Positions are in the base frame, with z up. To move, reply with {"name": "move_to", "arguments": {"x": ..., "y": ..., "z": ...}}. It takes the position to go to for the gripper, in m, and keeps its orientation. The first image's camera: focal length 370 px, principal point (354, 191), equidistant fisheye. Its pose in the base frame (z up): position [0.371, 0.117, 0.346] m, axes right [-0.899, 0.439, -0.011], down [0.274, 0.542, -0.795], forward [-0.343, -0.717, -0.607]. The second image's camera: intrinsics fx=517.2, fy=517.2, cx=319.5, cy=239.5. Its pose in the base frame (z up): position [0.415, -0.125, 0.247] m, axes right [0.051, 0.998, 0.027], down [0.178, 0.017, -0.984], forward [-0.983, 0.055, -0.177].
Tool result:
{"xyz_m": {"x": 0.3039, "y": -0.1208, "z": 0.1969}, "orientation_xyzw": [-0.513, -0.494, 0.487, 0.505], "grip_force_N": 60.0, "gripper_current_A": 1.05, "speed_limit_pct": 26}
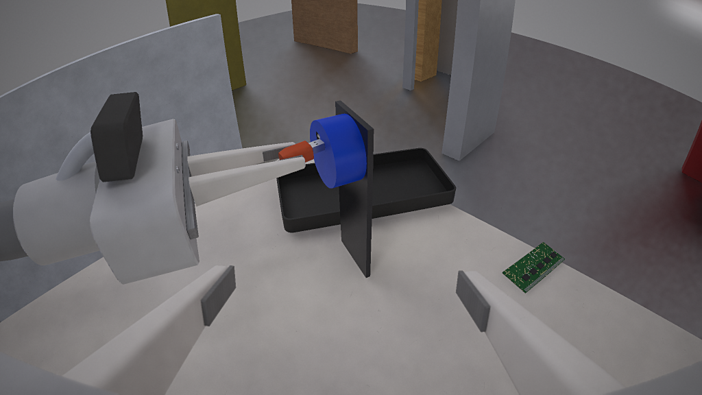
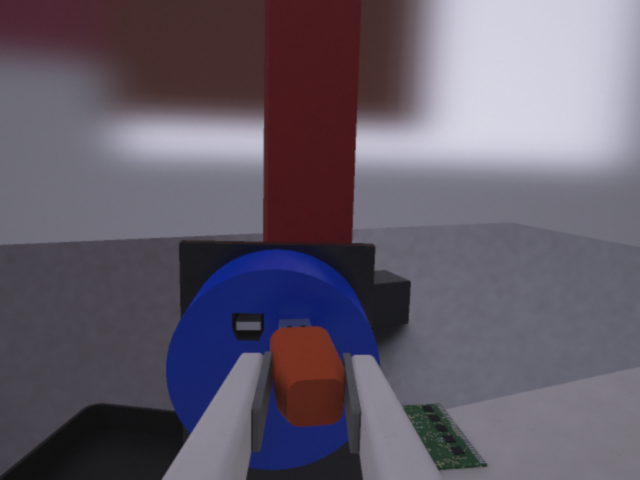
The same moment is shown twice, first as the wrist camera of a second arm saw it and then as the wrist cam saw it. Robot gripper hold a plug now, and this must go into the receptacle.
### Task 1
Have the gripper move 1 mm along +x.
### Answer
{"name": "move_to", "arguments": {"x": 0.3049, "y": -0.1208, "z": 0.1969}}
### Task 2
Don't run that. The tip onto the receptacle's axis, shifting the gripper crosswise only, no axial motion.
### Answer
{"name": "move_to", "arguments": {"x": 0.3039, "y": -0.1329, "z": 0.1978}}
